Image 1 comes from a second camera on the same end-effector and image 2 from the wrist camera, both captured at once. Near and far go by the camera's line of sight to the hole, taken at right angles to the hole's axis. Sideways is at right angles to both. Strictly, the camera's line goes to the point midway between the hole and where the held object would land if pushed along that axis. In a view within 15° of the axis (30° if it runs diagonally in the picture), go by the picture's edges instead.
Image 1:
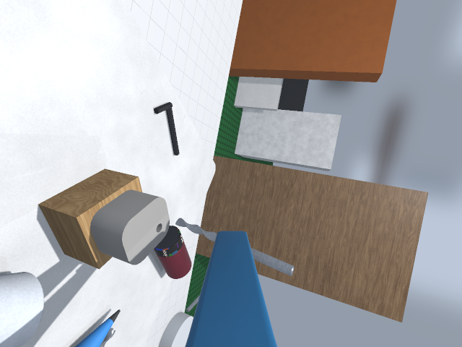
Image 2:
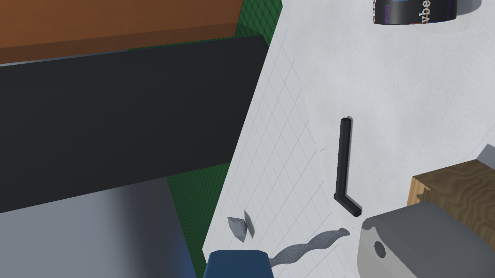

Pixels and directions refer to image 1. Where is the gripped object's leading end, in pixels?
(177, 221)
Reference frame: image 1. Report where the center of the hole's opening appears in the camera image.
(159, 227)
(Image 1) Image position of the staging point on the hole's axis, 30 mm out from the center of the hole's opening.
(205, 242)
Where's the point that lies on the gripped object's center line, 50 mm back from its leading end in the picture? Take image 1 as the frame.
(252, 253)
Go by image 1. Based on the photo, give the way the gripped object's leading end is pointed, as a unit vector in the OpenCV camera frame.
[-0.87, -0.25, 0.43]
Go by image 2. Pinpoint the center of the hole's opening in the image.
(379, 249)
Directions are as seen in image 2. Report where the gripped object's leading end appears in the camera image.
(344, 231)
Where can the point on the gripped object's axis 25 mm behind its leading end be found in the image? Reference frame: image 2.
(277, 260)
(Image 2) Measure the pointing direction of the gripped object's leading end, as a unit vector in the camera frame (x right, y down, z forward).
[0.86, -0.24, 0.45]
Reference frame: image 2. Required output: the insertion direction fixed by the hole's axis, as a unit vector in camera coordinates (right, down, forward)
[0.92, -0.19, 0.34]
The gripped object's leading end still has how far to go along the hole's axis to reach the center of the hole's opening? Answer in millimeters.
5.7 mm
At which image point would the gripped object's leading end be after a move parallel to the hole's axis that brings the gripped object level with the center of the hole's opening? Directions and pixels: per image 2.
(360, 227)
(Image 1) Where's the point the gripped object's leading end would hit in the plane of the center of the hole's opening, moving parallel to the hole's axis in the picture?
(170, 218)
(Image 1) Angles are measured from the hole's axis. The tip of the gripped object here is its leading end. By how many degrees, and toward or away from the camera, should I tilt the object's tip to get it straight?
5 degrees, toward the camera.
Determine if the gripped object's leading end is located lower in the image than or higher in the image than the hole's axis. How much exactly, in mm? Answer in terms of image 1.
higher, 6.7 mm
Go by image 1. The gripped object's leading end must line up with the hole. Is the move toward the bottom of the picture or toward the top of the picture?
down
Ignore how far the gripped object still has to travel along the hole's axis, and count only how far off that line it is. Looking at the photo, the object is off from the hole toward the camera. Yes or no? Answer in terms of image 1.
No
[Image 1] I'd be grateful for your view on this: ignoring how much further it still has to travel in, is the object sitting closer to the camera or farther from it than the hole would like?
farther
